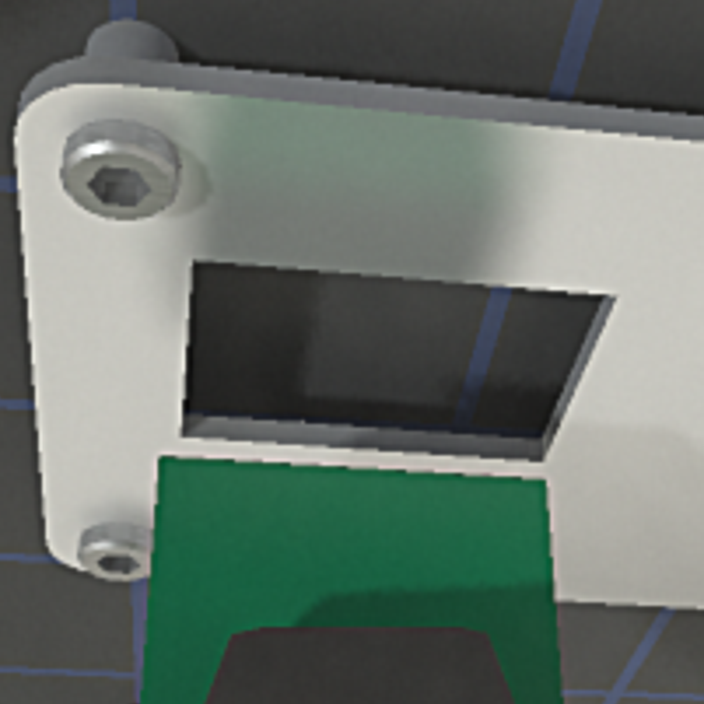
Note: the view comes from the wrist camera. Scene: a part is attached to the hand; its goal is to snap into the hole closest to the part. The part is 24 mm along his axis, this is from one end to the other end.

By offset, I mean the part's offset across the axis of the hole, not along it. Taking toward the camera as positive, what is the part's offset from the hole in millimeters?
-2 mm
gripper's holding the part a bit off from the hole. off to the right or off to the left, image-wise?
to the left
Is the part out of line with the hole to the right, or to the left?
left
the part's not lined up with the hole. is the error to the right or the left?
to the left
